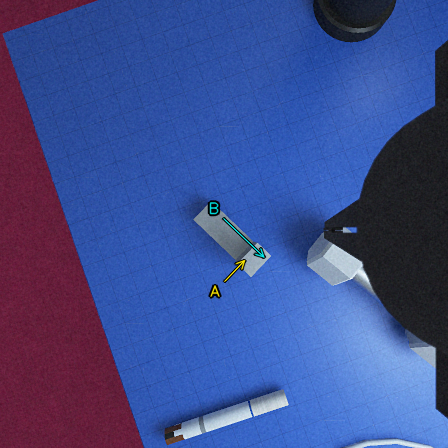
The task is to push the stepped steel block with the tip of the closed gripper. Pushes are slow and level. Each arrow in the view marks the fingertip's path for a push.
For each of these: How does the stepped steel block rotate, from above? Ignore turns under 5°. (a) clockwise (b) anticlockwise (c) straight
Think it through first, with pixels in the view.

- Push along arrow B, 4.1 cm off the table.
Center of mass: (236, 243)
Path: (223, 218) to (263, 256)
Looking along the push, its line passes 0.9 cm left of the center of mass.
Pushing on the left turns it clockwise.
Answer: a
